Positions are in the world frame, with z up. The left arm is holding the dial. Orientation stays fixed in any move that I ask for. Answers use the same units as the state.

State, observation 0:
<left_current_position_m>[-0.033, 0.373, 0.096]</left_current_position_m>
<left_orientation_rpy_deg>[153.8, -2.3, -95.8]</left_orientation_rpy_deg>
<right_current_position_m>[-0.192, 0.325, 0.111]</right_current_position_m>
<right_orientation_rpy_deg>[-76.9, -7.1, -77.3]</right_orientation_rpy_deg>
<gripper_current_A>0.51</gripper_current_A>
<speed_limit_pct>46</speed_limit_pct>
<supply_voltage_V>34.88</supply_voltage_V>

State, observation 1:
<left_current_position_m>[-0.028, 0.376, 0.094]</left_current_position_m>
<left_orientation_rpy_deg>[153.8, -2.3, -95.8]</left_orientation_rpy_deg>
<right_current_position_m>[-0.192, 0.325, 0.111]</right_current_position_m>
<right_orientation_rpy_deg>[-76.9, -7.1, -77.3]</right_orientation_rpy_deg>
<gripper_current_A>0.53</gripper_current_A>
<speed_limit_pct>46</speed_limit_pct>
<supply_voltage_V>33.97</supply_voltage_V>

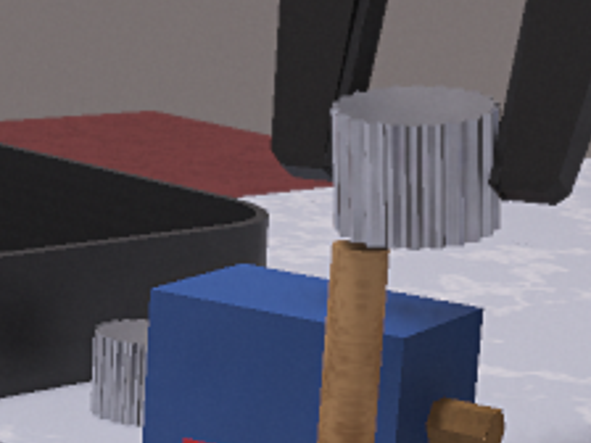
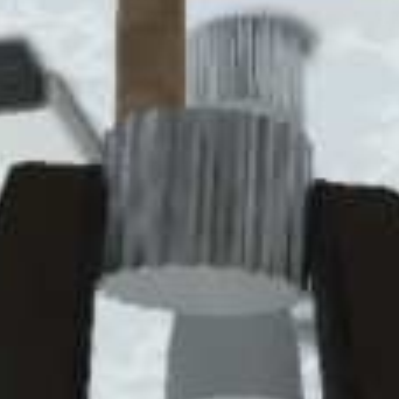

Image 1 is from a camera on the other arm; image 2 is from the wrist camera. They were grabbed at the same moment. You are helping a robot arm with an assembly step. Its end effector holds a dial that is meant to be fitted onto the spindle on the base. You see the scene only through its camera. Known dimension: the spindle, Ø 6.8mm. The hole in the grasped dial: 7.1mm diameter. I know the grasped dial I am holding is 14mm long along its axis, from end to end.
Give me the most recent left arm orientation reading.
[153.8, -2.3, -95.8]
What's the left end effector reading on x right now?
-0.028 m
